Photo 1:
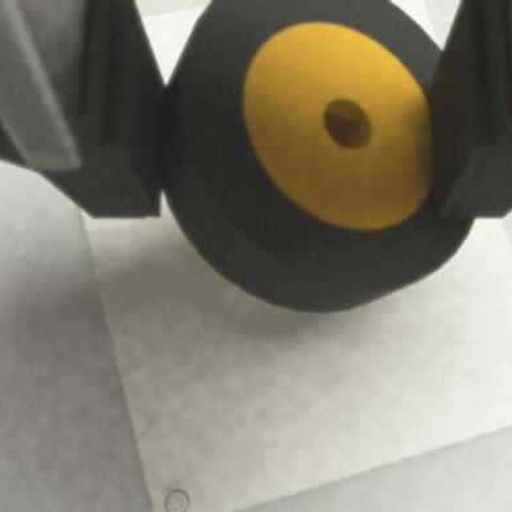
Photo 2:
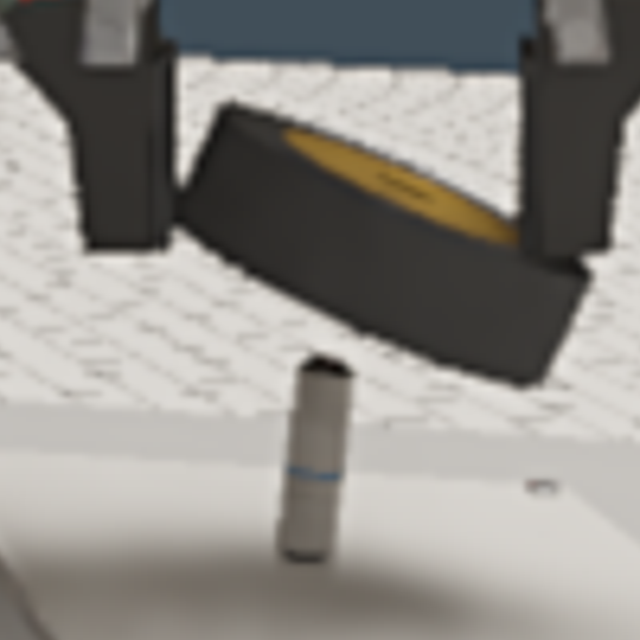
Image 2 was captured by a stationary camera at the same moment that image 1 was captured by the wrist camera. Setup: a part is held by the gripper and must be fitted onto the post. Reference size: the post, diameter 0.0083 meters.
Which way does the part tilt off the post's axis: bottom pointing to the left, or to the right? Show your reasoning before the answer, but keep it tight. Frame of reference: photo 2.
Bottom at [354, 299]
10 mm back along its center line: [386, 230]
If it were straight, that would be at [363, 223]
The difference has a component of 24.0 px to the right
At about 7.8 px/mm, that's 24.0 / 7.8 = 3.1 mm
Its back end leans asin(3.1 / 10) = 18° that way, so its bottom points to the left
=> Left

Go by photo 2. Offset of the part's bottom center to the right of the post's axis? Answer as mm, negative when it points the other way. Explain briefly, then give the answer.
Bottom at [354, 299], post at [327, 356]
Gap along the axis ≈ 9.6 mm
Pushed straight on, it lands at [345, 371]
Its miss has a component of 19.7 px to the right
Scale that way ≈ 7.69 px/mm
Offset = 19.7 / 7.69 = 2.6 mm
=> 2.6

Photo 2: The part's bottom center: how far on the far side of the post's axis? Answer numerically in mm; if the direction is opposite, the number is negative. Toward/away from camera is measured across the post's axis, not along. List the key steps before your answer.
Photo 2: bottom at [354, 299], post at [327, 356]
Photo 1: bottom at [303, 166], post at [284, 146]
Let g be the gap along the axis, d the offset away from photo 2's camera, and s the offset to the right in photo 2
s ≈ 2.6 mm
In photo 2 it looks 7.8 mm out along the axis: 0.98 g + 0.19 d = 7.8
In photo 1 it looks -2.5 mm out along the axis: 0.46 g + 0.87 d + 0.17 s = -2.5
Solving: g = 9.6 mm, d = -8.5 mm
=> -8.5
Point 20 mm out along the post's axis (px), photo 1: [296, 90]
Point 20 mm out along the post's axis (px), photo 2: [345, 208]
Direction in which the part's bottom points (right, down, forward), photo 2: [-0.40, 0.90, 0.18]
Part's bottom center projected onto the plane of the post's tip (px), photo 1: [297, 188]
